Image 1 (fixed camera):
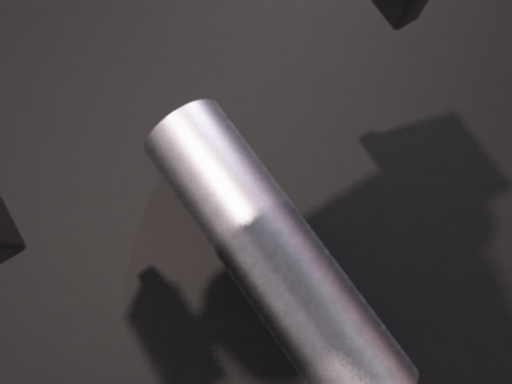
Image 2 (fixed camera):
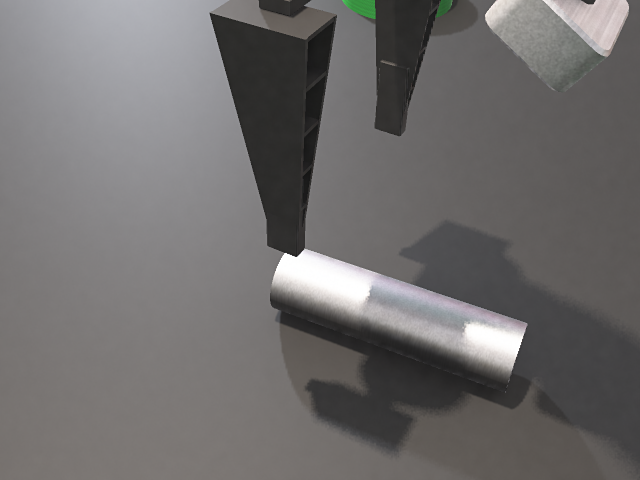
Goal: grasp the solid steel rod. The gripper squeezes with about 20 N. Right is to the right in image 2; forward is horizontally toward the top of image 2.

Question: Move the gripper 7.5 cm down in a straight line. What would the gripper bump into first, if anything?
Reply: Nothing
